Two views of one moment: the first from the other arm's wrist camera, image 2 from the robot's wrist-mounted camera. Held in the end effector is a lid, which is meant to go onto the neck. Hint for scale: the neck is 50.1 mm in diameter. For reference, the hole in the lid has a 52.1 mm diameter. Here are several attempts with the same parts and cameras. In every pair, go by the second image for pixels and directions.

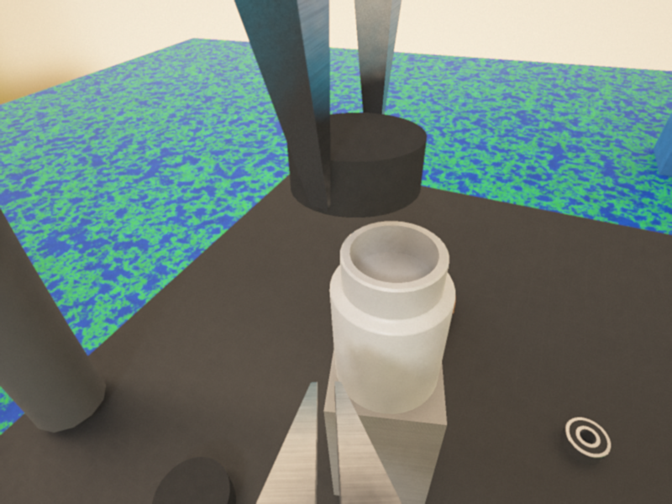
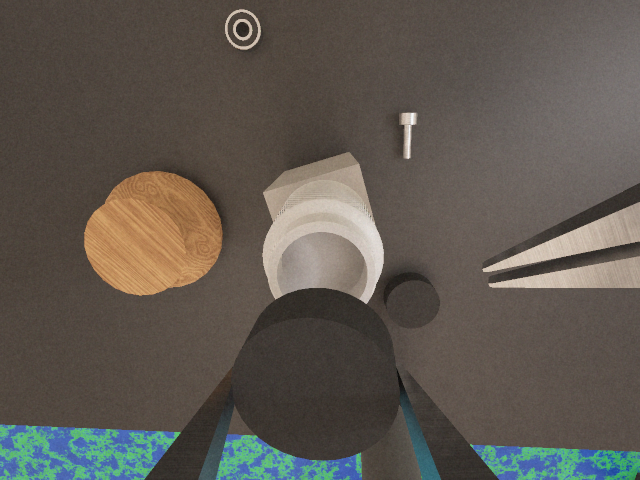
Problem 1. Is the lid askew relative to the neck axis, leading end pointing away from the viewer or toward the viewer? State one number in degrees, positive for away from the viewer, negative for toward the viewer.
0
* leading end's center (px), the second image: (320, 353)
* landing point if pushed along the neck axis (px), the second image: (322, 313)
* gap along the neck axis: 32.0 mm

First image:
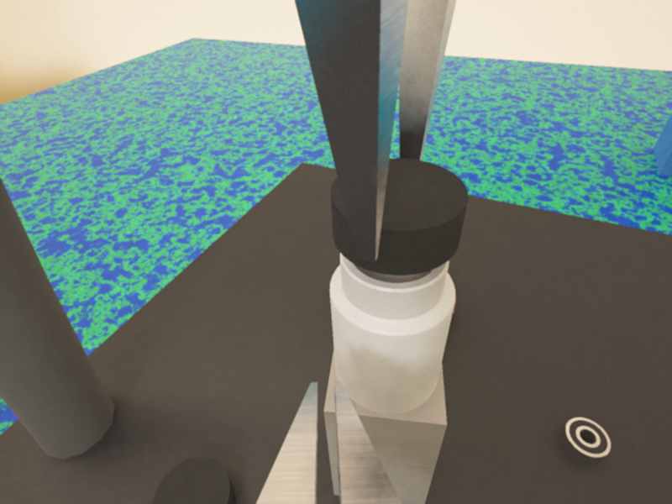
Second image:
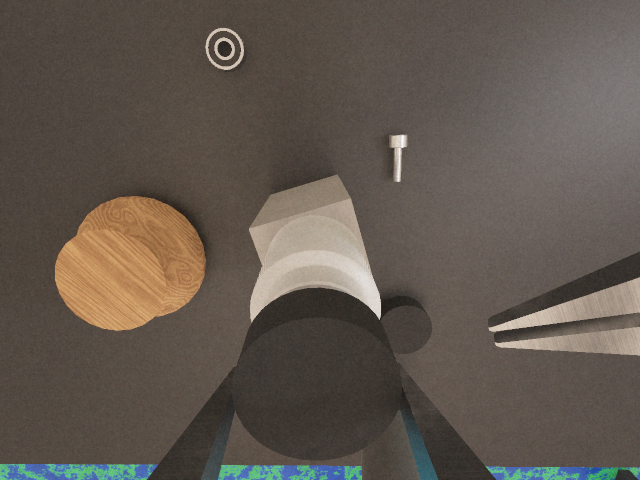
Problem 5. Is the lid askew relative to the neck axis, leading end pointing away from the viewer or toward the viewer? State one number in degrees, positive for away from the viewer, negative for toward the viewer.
0
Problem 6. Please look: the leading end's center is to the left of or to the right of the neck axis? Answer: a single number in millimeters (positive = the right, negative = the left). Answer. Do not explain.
0.0
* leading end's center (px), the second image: (316, 353)
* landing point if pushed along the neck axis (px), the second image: (316, 338)
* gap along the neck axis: 11.1 mm

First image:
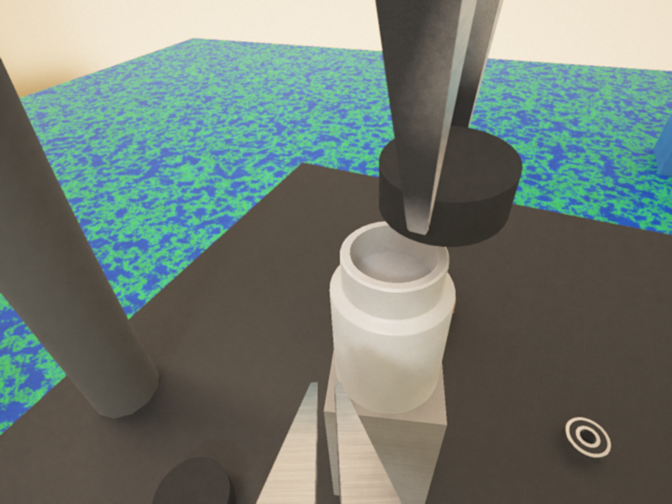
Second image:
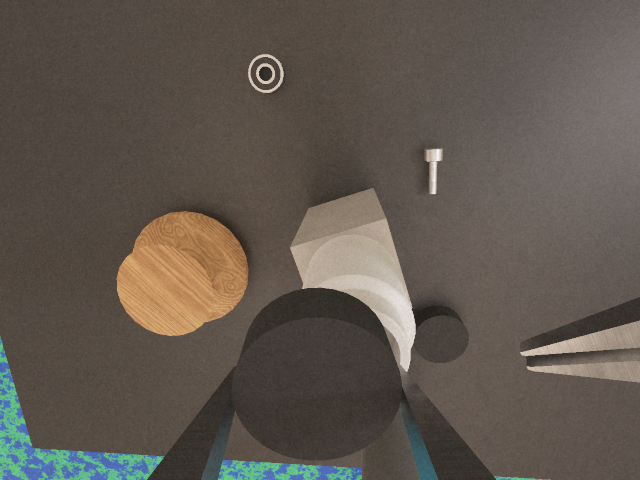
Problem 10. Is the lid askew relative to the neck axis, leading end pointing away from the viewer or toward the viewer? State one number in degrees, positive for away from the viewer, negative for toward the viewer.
0
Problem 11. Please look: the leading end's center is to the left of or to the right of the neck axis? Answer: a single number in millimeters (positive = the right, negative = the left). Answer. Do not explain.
-15.6
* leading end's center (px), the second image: (316, 353)
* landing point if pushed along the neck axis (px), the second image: (320, 325)
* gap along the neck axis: 21.4 mm
